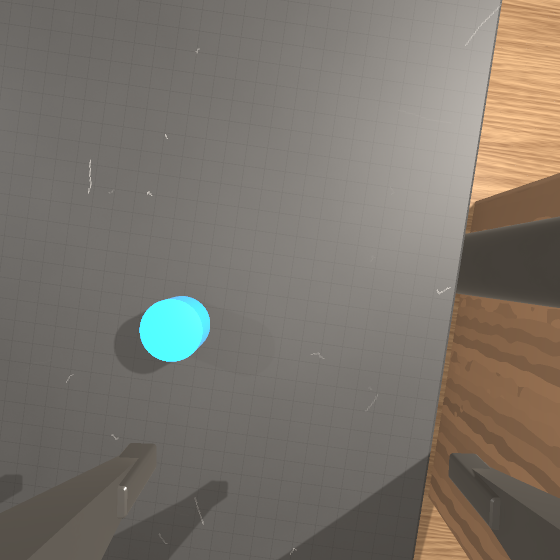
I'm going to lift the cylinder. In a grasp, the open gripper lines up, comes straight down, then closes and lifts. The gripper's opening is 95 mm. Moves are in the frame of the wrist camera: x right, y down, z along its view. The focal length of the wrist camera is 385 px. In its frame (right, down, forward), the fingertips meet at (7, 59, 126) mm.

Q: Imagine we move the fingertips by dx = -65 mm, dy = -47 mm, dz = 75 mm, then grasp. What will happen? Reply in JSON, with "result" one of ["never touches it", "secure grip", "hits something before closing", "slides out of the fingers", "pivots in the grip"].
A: {"result": "never touches it"}

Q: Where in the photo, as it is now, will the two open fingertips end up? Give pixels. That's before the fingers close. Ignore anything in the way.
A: (76, 300) and (259, 306)

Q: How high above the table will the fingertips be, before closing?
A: 26 mm

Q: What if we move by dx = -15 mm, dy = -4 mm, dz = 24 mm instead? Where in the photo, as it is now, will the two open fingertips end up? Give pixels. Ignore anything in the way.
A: (139, 416) and (383, 424)

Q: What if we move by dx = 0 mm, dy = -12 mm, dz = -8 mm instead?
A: (149, 429) and (459, 438)

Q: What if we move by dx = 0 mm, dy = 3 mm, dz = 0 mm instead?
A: (156, 466) and (448, 475)

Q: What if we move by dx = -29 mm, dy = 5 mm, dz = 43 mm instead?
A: (122, 423) and (339, 429)
